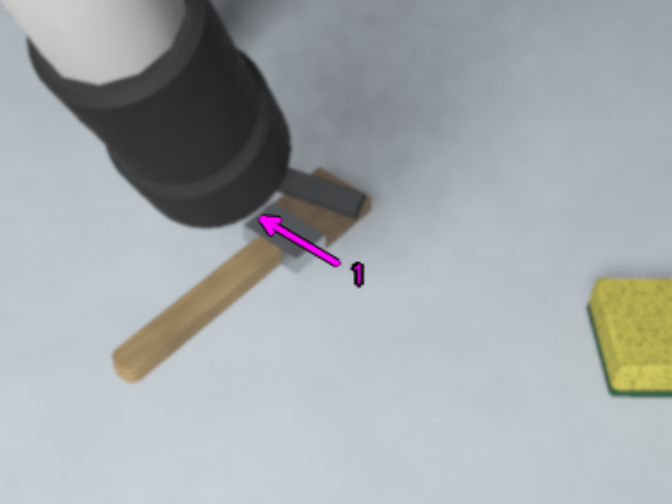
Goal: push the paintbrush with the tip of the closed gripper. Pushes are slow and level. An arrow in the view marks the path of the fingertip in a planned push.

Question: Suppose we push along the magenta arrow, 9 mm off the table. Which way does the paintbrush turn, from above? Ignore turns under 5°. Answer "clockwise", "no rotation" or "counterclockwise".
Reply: counterclockwise
